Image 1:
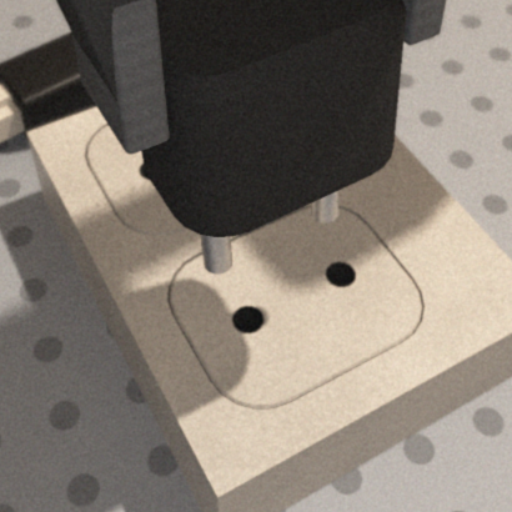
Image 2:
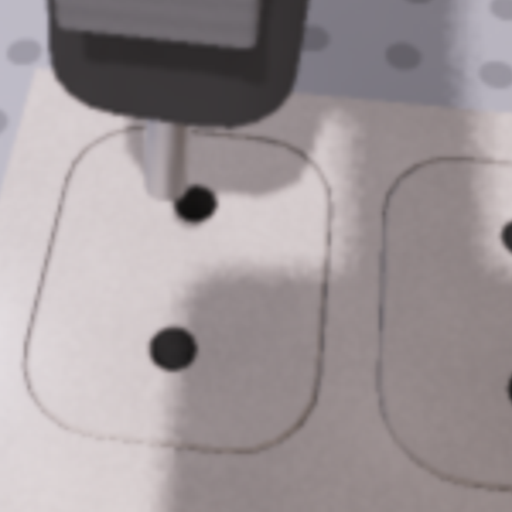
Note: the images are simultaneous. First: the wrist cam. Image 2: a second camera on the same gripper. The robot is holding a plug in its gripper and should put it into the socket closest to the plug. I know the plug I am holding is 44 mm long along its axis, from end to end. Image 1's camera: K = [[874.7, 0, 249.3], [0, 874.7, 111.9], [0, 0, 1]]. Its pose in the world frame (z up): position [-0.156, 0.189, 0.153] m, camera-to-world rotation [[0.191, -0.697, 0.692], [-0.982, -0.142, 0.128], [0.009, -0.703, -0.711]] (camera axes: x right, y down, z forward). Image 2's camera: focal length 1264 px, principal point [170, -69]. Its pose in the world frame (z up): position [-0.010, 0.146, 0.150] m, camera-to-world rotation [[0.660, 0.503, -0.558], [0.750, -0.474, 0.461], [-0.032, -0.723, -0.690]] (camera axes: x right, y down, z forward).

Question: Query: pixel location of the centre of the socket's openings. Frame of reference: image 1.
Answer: [295, 296]

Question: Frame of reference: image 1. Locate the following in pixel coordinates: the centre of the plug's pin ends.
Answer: [272, 238]

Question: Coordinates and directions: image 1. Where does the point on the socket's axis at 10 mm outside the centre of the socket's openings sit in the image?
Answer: [298, 263]

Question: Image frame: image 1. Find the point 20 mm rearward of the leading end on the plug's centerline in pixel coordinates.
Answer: [269, 147]

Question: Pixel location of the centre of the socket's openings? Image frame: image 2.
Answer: [184, 272]

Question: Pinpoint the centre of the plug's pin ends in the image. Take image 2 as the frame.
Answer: [178, 114]

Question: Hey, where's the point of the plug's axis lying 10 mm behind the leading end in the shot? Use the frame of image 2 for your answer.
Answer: [182, 52]

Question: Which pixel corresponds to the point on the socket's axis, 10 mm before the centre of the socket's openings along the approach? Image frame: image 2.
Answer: [182, 224]

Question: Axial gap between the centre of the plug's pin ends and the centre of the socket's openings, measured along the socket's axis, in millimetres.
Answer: 22 mm

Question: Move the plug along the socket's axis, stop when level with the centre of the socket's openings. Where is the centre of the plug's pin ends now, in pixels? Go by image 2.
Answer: [183, 228]

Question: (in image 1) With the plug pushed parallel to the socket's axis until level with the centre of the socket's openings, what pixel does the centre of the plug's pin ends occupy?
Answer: [269, 314]

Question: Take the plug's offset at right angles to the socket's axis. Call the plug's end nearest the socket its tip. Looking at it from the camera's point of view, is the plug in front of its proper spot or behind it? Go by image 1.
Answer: front

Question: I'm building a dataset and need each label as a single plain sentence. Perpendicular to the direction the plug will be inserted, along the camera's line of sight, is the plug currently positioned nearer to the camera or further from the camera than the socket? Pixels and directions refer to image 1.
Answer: It is positioned nearer to the camera.

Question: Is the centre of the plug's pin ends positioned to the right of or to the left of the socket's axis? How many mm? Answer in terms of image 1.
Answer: 4 mm left

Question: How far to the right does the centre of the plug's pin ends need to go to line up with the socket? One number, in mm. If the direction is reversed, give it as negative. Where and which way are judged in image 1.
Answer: 4

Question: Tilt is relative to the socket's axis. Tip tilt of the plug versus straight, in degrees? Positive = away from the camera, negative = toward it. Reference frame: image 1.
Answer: -3°

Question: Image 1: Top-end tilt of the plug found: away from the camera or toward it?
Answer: The top end is tilted 3° away from the camera.

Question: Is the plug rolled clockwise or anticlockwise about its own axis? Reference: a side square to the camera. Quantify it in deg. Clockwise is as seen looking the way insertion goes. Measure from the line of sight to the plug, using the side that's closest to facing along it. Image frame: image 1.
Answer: 28° anticlockwise

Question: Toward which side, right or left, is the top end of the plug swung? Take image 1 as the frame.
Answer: left
